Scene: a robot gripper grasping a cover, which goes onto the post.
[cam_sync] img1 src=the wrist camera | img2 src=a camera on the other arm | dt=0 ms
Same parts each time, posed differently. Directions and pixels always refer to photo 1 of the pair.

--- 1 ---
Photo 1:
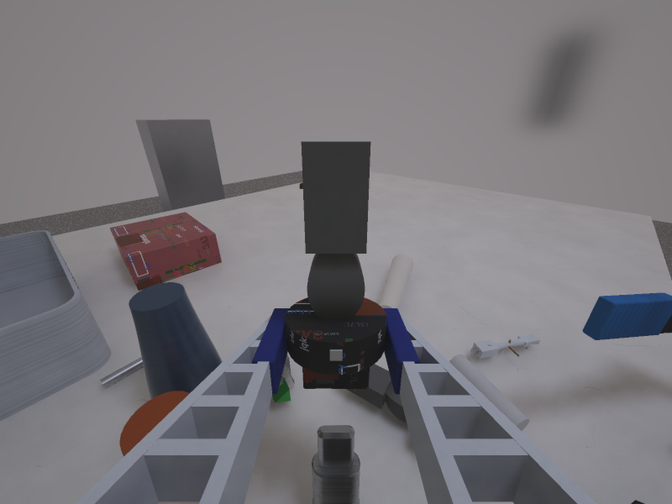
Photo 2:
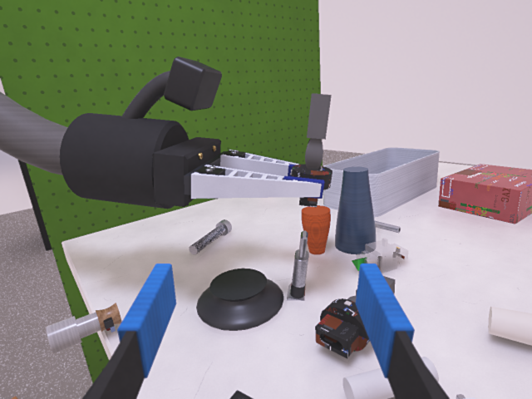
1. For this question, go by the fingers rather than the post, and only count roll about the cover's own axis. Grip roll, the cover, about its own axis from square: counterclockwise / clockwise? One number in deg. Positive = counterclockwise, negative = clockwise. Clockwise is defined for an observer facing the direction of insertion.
0
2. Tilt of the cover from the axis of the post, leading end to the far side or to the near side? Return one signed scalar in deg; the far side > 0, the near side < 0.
0
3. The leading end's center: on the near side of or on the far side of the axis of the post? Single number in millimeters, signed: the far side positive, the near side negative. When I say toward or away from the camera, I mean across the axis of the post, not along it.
0.0
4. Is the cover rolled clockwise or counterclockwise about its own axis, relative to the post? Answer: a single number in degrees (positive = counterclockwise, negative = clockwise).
0

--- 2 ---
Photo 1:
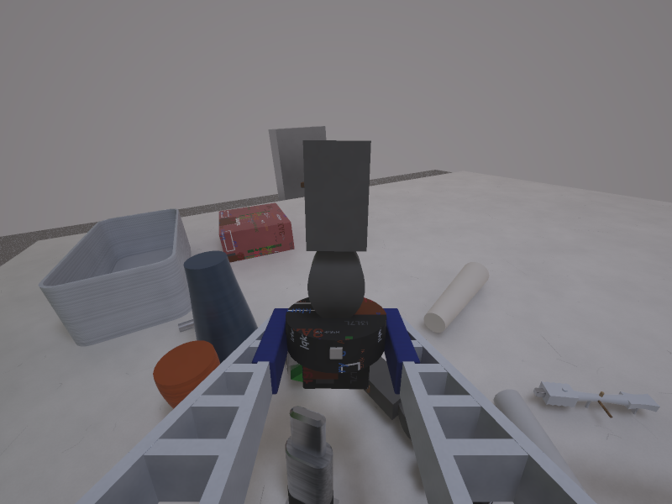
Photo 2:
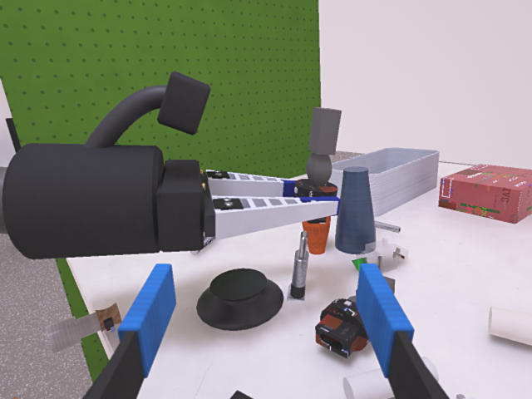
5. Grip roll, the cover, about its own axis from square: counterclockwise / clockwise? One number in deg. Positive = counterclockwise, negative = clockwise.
0
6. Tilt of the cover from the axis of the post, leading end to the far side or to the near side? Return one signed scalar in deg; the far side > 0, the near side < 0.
-1
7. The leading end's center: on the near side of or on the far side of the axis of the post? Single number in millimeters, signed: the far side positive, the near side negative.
-0.9
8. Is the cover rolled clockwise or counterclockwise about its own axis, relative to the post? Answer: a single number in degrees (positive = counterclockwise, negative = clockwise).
22

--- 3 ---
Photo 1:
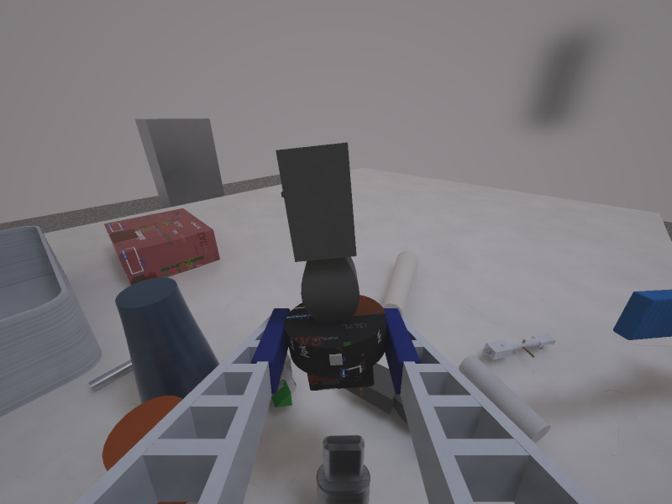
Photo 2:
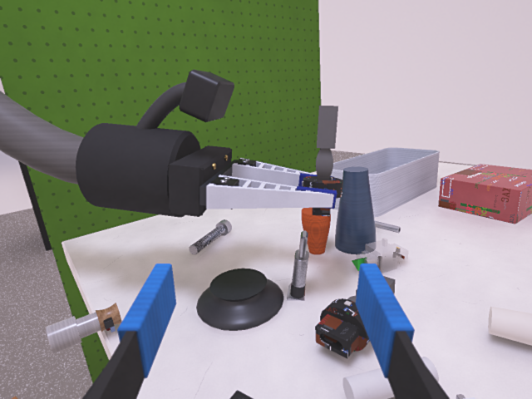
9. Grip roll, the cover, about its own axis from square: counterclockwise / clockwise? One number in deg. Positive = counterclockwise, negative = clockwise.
0
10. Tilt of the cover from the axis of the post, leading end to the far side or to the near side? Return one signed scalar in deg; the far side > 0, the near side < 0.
3
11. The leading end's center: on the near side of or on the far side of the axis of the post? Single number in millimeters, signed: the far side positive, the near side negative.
10.9
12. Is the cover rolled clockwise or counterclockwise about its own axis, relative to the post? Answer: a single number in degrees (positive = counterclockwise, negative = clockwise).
0
